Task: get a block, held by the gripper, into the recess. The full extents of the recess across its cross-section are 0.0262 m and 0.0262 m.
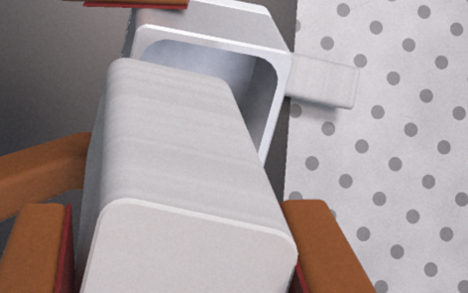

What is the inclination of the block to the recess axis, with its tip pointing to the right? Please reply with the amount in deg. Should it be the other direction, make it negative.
-1

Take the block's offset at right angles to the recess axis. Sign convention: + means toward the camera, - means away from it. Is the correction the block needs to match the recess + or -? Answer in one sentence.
The correction is -.

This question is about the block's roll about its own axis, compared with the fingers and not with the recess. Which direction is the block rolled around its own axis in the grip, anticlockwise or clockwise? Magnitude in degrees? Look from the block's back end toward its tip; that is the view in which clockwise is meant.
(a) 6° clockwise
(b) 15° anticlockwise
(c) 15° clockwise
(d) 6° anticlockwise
c

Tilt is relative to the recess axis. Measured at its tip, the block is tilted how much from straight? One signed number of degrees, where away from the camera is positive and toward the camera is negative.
+5°

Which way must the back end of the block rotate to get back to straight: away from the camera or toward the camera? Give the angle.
Away from the camera, 5°

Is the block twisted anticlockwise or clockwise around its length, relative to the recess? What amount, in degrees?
clockwise, 1°
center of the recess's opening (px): (198, 111)
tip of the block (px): (158, 126)
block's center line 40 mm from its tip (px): (173, 246)
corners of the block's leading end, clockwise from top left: (110, 53), (235, 81), (203, 196), (83, 170)
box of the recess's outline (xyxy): [117, 34, 284, 183]
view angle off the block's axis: 22°
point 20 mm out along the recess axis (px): (209, 166)
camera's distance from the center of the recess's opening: 14.7 cm
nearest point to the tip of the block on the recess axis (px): (202, 132)
